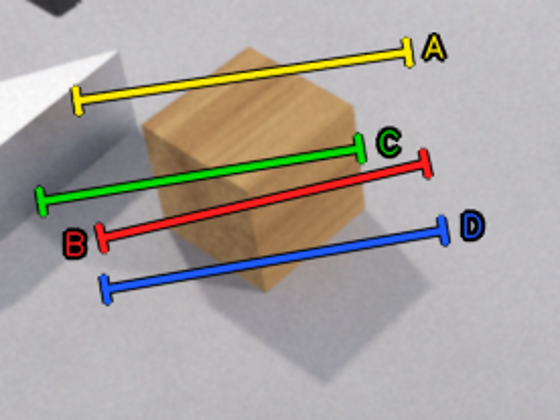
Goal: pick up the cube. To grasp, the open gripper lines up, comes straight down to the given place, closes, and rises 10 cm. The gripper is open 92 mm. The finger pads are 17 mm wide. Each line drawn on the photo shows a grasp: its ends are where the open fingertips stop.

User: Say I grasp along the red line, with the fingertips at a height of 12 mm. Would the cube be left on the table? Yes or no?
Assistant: No
